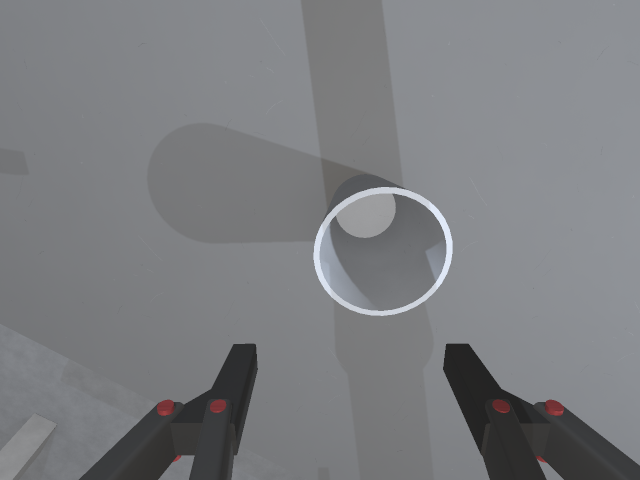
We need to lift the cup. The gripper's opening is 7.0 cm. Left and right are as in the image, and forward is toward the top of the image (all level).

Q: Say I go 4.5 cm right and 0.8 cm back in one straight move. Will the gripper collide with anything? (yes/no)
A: no
